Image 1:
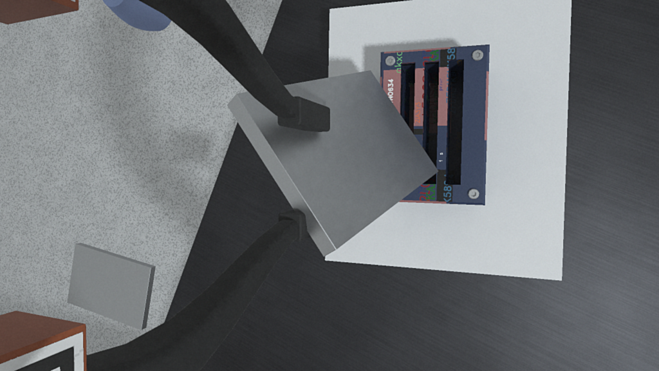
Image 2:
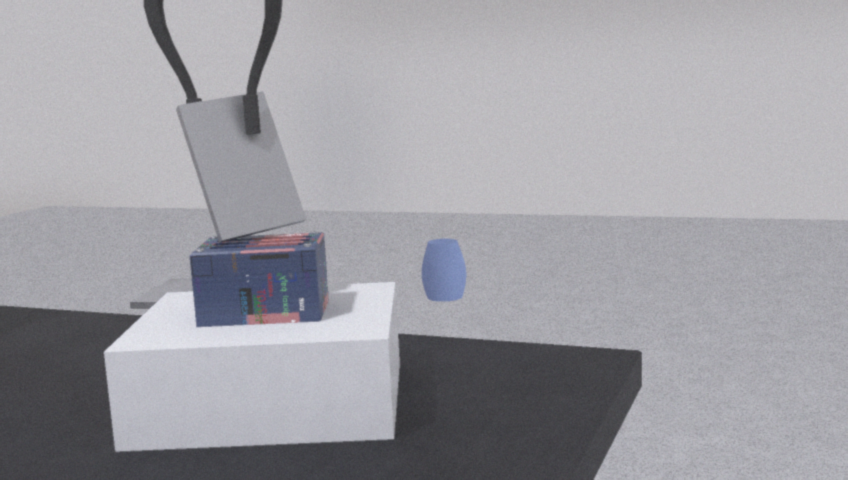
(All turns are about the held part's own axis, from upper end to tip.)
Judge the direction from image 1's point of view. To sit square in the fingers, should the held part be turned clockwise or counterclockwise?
Clockwise

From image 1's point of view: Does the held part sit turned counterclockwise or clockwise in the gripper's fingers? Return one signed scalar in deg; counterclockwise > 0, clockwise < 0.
30

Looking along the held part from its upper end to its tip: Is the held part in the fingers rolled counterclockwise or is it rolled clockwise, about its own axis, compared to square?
Counterclockwise
